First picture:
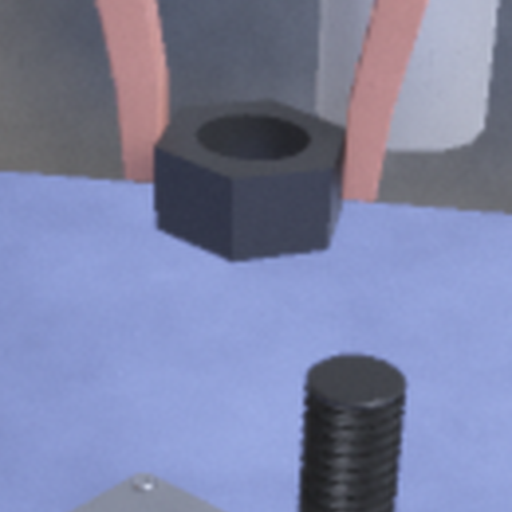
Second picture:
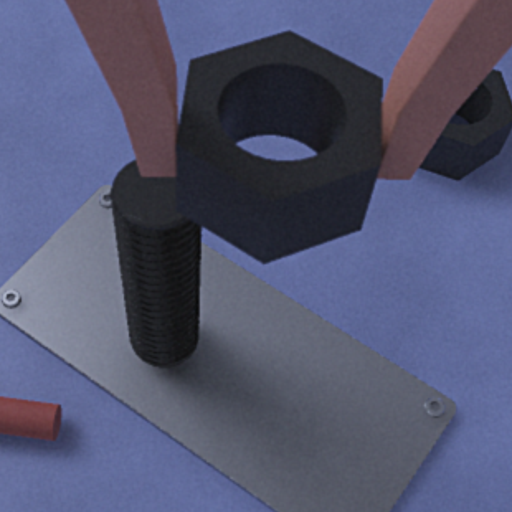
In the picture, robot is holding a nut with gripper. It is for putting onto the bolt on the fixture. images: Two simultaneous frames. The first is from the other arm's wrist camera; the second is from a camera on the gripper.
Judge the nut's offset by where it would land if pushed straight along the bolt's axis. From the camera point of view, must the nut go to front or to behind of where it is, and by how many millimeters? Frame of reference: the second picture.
To behind, 15.4 mm
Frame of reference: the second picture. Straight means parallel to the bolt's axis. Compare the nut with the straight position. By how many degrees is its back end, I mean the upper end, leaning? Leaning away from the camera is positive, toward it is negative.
+2.1°
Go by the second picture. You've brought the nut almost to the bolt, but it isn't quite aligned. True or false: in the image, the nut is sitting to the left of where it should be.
False
